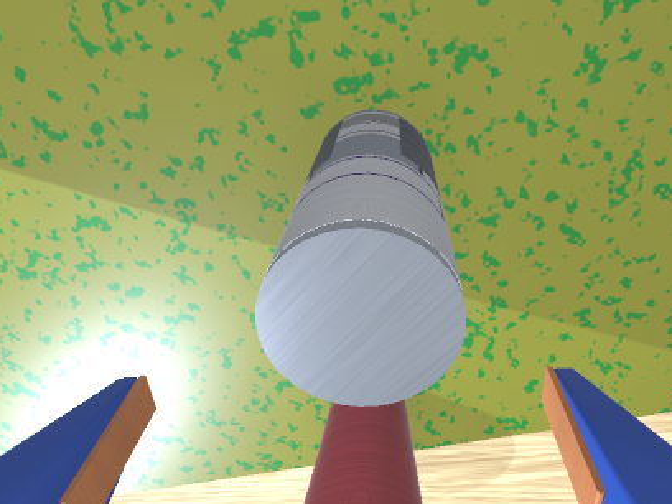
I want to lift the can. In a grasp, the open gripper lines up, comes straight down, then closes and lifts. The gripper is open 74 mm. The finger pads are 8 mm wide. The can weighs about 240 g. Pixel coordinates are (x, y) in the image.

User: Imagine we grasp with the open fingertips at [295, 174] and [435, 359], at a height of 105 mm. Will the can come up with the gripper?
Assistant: Yes.
